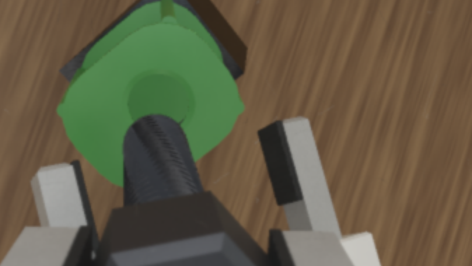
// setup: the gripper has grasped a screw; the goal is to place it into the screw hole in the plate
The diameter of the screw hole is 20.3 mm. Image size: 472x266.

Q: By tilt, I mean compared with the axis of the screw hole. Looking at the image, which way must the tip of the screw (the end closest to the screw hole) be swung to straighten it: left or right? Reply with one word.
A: right

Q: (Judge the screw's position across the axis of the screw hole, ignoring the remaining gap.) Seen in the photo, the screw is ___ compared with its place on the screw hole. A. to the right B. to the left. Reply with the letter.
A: B

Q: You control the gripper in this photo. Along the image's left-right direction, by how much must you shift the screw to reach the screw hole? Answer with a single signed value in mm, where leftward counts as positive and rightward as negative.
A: -1 mm

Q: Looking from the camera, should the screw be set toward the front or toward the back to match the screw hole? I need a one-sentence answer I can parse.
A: It should be set toward the front.
